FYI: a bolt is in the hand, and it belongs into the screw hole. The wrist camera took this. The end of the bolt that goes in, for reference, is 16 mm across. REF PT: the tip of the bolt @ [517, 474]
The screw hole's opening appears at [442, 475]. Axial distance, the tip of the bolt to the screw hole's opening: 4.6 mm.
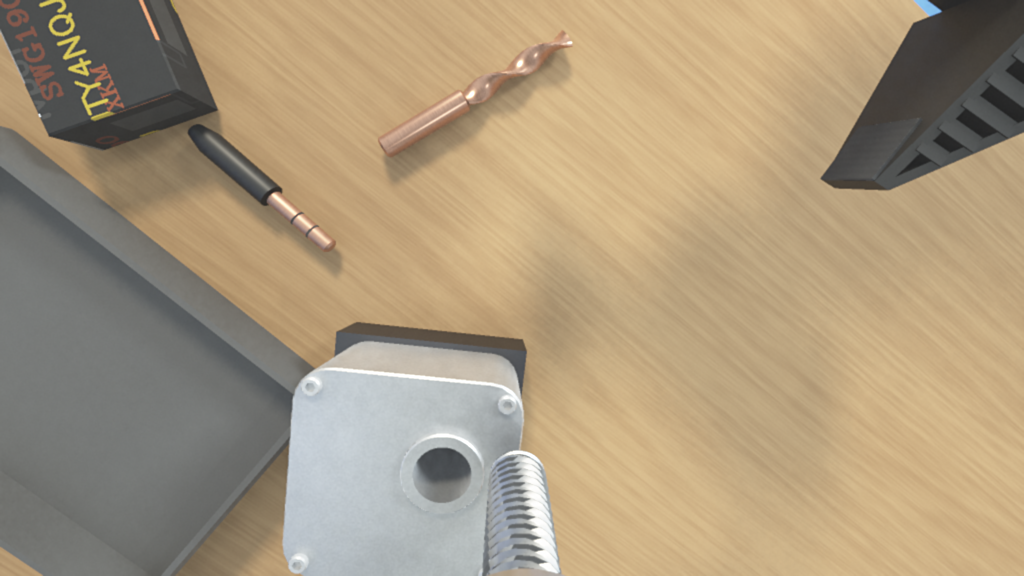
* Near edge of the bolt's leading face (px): [519, 450]
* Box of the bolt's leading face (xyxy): [491, 450, 543, 497]
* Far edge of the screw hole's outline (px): [440, 503]
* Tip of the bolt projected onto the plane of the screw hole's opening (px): [516, 465]
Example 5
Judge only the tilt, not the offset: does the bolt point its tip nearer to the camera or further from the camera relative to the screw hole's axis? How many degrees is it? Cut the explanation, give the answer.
5° nearer
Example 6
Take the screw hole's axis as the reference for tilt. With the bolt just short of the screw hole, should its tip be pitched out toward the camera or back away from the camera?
Back away from the camera
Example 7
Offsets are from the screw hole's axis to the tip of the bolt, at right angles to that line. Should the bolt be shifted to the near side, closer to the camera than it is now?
No
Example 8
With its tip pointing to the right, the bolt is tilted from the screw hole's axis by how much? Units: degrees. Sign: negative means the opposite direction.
2
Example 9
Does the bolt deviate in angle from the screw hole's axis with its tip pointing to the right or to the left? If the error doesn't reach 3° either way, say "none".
none
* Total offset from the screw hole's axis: 21.5 mm
